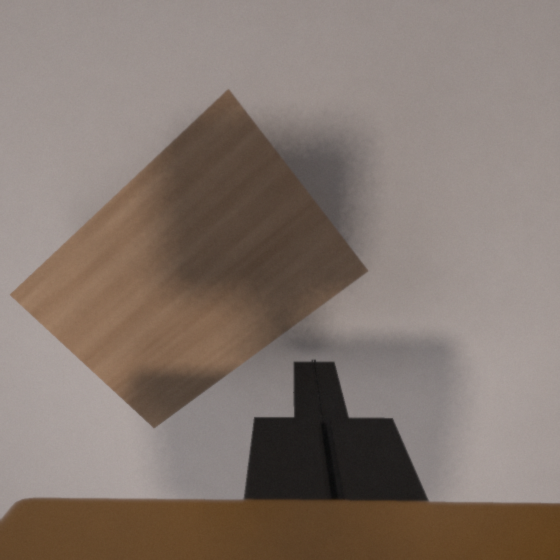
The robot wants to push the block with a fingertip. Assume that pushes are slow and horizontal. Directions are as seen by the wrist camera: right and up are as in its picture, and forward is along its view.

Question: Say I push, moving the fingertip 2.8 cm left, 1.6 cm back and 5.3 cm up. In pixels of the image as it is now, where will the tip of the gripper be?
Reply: (225, 214)

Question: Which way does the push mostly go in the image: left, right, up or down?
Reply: up

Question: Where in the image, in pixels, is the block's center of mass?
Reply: (202, 264)

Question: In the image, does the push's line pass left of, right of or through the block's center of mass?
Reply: Right of it

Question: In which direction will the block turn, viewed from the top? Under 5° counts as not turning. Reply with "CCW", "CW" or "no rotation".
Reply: CCW
